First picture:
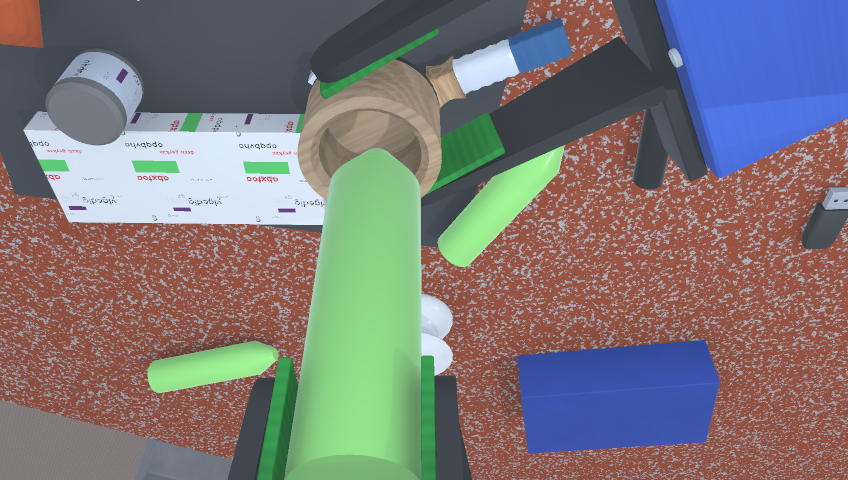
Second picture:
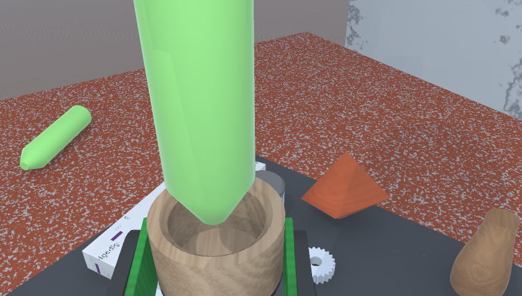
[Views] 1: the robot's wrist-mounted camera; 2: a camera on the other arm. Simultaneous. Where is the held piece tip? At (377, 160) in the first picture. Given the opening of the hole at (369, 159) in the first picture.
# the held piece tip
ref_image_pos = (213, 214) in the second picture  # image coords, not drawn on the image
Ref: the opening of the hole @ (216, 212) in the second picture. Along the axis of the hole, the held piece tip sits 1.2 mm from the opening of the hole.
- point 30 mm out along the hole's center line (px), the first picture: (363, 235)
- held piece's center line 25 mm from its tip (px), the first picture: (372, 223)
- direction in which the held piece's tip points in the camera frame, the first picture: [-0.01, -0.68, 0.73]
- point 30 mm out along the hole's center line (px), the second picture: (209, 120)
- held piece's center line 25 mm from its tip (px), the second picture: (207, 138)
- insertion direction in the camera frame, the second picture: [0.00, 0.82, 0.57]
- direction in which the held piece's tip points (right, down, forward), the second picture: [0.00, 0.82, 0.57]
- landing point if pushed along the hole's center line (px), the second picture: (214, 217)
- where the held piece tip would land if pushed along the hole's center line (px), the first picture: (377, 157)

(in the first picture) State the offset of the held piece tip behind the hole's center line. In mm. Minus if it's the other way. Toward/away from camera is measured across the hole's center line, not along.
-0.7

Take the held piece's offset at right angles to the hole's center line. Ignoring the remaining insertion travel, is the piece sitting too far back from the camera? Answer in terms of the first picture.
No.

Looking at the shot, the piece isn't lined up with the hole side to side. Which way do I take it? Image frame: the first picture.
Left

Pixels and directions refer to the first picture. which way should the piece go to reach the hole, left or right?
left
